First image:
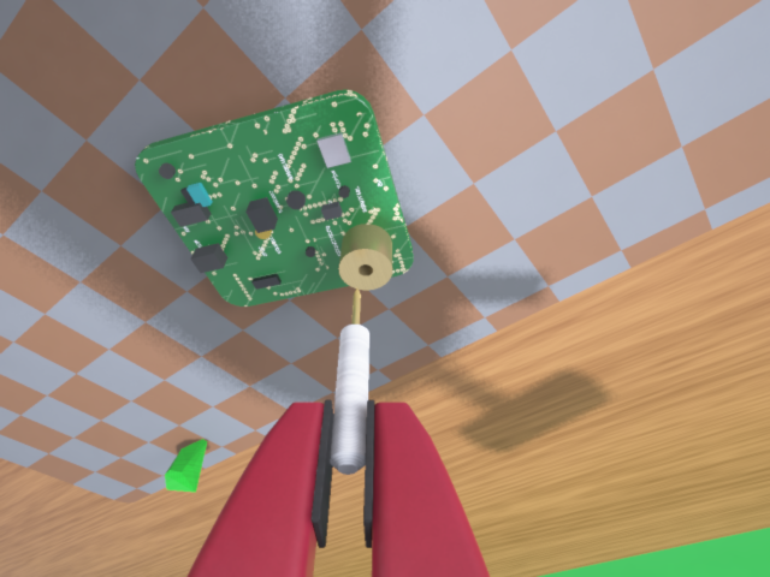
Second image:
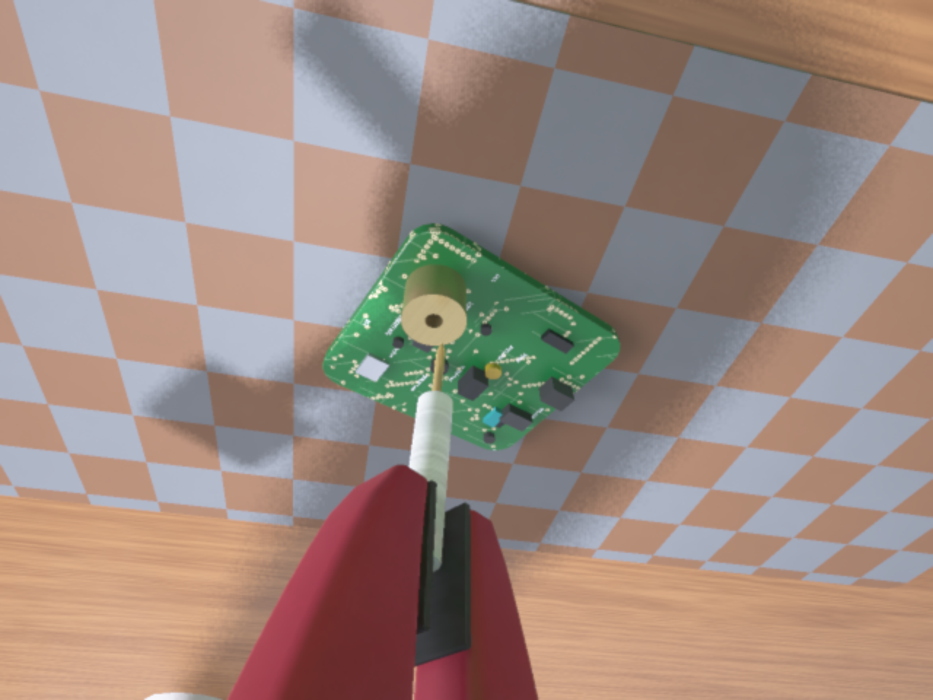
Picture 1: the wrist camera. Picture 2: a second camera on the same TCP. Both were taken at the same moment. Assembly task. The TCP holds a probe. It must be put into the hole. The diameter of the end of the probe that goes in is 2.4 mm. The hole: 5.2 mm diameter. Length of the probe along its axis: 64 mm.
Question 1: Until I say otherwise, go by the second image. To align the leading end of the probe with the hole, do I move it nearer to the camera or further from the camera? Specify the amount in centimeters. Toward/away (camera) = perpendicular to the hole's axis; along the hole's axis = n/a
nearer, 0.11 cm

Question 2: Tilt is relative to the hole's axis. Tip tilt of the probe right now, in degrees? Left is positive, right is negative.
-2°
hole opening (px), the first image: [365, 270]
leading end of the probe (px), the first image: [357, 288]
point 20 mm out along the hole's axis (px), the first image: [363, 311]
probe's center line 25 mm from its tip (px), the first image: [354, 342]
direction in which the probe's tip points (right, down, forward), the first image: [-0.01, -0.64, 0.77]
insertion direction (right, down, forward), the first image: [0.00, -0.67, 0.74]
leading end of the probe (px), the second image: [441, 343]
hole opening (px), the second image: [433, 321]
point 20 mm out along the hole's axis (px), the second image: [430, 370]
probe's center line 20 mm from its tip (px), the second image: [436, 397]
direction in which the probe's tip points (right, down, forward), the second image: [0.04, -0.68, 0.73]
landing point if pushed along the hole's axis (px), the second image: [442, 324]
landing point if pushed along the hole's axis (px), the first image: [358, 272]
